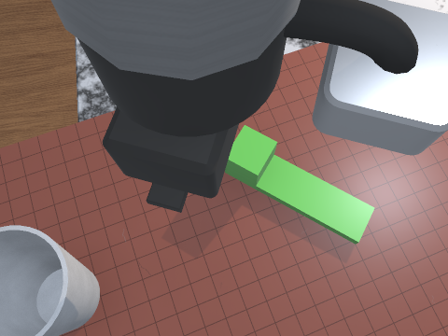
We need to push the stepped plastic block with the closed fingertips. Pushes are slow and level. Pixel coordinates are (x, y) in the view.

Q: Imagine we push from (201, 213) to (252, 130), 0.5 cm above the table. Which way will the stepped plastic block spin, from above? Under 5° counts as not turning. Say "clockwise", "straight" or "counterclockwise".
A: clockwise
